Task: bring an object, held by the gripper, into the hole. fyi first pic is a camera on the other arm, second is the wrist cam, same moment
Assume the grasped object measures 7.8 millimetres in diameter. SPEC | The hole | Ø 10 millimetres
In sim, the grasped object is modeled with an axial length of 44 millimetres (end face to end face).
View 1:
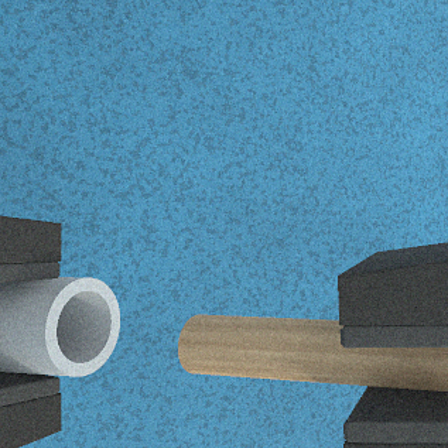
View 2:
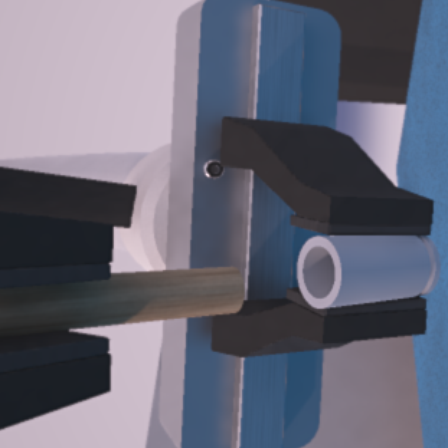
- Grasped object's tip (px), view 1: [197, 343]
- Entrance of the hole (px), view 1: [85, 326]
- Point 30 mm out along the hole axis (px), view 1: [281, 335]
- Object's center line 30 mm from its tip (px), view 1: [407, 355]
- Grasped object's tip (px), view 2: [233, 289]
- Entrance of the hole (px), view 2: [318, 272]
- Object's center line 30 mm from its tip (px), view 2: [23, 306]
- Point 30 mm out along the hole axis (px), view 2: [156, 285]
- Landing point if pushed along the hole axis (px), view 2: [319, 281]
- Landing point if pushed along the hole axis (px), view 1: [87, 338]
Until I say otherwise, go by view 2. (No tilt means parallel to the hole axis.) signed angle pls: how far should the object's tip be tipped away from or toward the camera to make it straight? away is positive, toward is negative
+3°
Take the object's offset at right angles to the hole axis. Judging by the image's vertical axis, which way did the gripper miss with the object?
Down
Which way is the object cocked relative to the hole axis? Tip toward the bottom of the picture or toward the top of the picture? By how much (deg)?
Down, 1 degree
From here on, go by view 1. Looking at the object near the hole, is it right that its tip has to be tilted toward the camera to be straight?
Yes
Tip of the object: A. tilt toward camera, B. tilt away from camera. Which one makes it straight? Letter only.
A
